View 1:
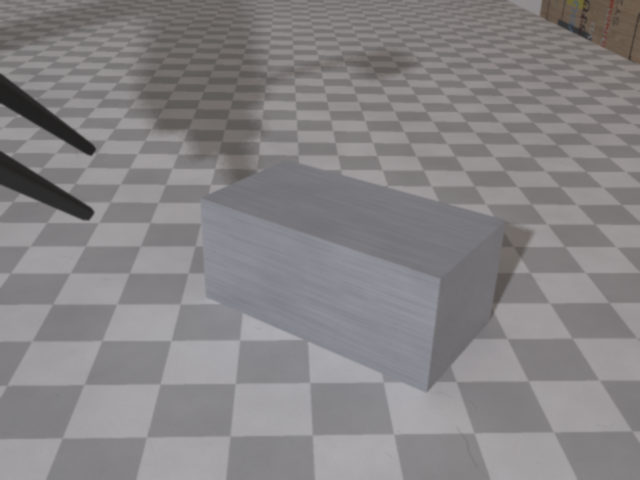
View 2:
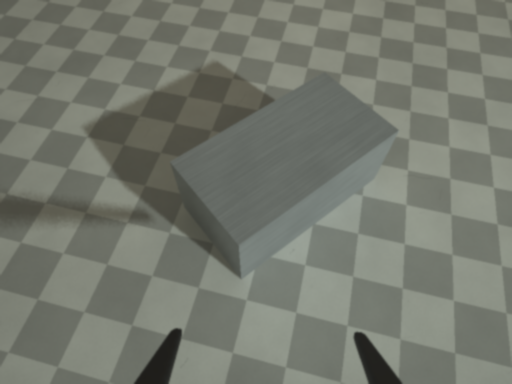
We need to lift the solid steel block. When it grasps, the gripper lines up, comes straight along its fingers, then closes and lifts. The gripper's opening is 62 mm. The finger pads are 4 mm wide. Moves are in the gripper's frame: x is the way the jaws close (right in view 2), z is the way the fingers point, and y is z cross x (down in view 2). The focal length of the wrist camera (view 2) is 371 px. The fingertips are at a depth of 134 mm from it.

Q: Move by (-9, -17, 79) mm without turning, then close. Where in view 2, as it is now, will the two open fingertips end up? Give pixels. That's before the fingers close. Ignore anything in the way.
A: (191, 207) and (304, 209)

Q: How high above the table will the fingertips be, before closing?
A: 28 mm

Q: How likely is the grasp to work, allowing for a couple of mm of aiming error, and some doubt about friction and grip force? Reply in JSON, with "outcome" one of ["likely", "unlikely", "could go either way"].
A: {"outcome": "unlikely"}

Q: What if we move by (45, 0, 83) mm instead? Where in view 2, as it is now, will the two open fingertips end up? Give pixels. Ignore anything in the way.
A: (289, 235) and (397, 237)

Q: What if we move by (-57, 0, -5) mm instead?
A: (14, 339) and (192, 342)

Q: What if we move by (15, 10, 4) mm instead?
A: (223, 347) and (386, 351)

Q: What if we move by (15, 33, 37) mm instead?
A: (230, 337) and (358, 339)
